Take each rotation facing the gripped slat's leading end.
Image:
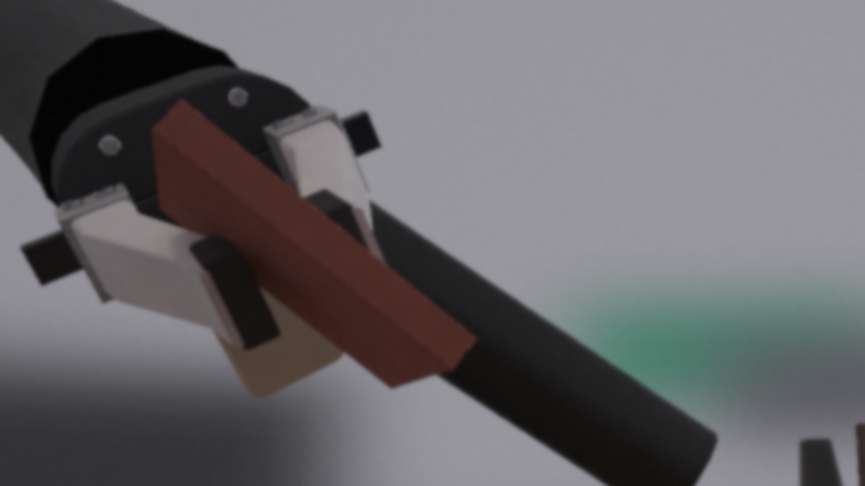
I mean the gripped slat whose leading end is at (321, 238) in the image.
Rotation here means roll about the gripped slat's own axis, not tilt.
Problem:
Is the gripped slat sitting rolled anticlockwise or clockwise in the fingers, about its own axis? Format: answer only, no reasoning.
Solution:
anticlockwise
